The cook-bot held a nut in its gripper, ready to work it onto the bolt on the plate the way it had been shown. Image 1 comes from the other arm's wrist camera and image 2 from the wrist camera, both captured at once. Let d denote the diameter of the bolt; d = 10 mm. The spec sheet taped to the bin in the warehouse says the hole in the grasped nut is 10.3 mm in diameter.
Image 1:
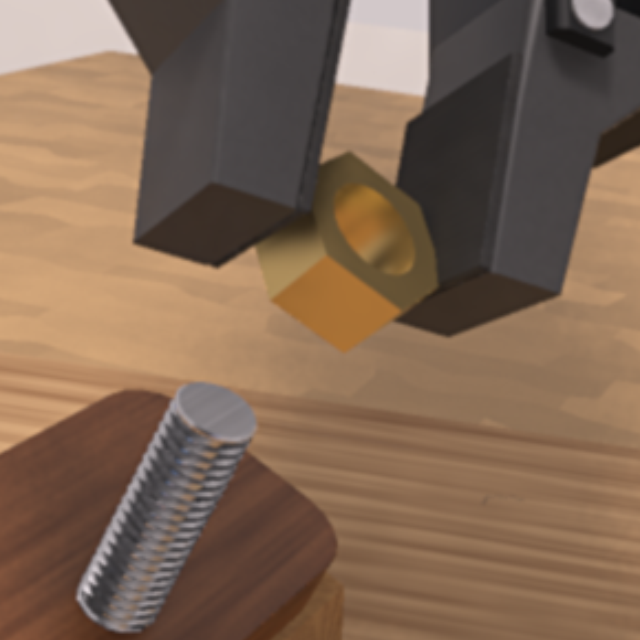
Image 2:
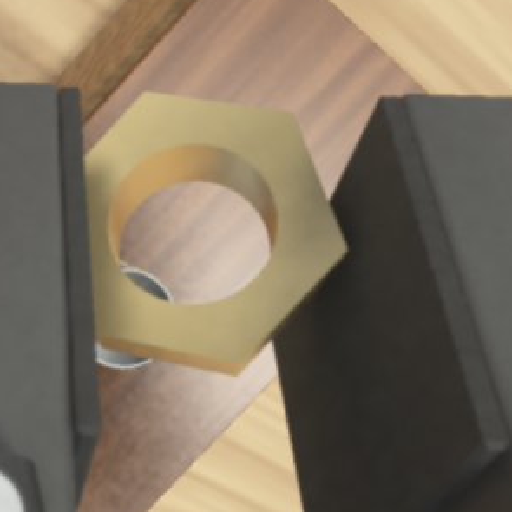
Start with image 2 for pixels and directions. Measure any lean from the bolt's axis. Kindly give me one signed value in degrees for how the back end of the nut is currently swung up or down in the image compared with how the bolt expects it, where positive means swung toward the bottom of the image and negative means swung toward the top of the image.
-15.7°
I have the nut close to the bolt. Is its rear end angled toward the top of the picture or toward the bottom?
Top
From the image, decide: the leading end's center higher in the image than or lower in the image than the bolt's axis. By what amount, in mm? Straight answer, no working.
higher, 7.9 mm
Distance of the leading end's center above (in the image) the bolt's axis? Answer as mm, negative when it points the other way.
7.9
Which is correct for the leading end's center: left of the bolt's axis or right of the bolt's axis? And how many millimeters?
right, 0.5 mm
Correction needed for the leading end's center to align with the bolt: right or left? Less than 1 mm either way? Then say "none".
none
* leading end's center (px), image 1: [318, 273]
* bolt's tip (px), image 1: [217, 409]
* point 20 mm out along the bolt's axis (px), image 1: [291, 267]
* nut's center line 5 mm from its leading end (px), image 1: [351, 247]
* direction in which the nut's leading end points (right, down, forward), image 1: [-0.70, 0.51, 0.51]
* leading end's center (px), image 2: [192, 252]
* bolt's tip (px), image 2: [125, 318]
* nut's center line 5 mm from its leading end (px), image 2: [191, 235]
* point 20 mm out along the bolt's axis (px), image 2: [169, 352]
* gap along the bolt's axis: 24.7 mm
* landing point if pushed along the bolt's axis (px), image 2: [132, 235]
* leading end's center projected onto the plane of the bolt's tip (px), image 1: [221, 456]
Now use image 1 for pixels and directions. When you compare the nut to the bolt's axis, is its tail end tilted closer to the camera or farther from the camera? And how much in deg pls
closer, 9.5 degrees
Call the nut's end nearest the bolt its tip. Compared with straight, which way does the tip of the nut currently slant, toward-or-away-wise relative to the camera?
Away from the camera
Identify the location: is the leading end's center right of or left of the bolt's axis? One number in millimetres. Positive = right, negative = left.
2.7
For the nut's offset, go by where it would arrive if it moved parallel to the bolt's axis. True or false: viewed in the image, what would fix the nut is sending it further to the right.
False
